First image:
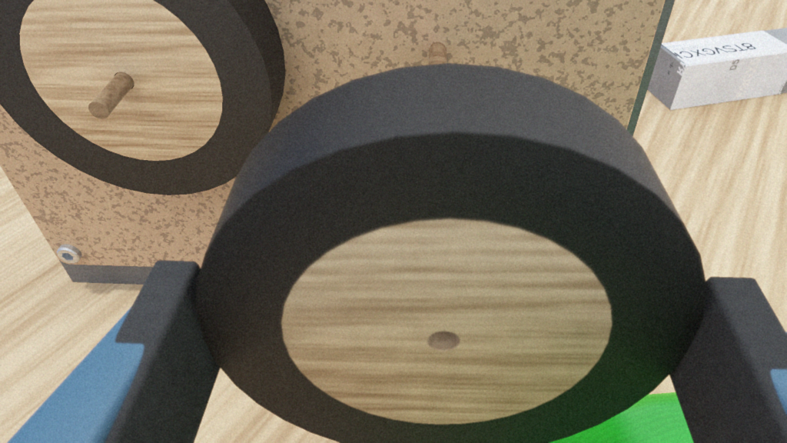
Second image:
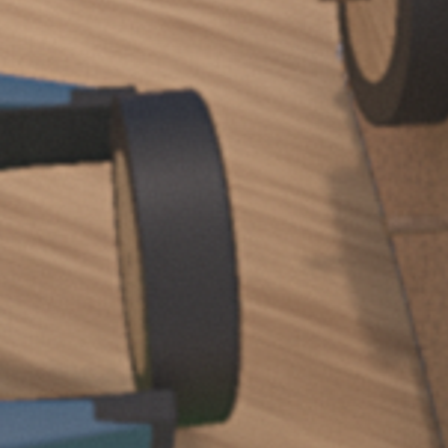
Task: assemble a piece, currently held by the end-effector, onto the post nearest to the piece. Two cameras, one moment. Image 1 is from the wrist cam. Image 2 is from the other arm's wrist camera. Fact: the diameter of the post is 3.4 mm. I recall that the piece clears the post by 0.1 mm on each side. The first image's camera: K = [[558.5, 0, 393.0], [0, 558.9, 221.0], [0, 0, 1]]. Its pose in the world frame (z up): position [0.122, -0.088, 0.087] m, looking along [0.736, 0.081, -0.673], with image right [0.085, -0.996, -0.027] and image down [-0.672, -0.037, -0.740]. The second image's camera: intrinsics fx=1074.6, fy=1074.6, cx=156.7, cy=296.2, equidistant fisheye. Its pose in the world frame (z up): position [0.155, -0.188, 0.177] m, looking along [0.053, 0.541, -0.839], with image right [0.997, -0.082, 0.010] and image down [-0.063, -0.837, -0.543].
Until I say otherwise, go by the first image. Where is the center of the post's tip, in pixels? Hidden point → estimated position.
(436, 114)
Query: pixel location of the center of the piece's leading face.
(440, 258)
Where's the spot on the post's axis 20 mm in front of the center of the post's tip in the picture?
(435, 191)
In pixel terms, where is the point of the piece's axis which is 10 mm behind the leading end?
(442, 319)
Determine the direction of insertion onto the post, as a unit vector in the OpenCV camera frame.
[0.07, -0.67, 0.74]
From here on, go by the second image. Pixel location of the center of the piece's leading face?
(209, 255)
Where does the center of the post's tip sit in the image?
(385, 226)
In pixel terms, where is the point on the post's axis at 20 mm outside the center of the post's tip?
(266, 234)
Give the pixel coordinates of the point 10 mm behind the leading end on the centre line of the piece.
(148, 261)
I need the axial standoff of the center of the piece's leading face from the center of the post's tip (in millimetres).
29.4
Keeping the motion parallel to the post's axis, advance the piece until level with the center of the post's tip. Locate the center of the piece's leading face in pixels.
(382, 242)
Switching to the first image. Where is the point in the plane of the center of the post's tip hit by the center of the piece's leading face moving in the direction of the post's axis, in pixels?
(440, 132)
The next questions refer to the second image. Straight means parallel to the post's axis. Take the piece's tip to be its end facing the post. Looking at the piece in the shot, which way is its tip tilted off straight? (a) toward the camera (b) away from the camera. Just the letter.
b
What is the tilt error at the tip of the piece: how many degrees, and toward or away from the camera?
2° away from the camera
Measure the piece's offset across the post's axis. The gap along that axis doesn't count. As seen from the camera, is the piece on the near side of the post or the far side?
far
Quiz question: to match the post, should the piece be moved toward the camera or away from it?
Toward it
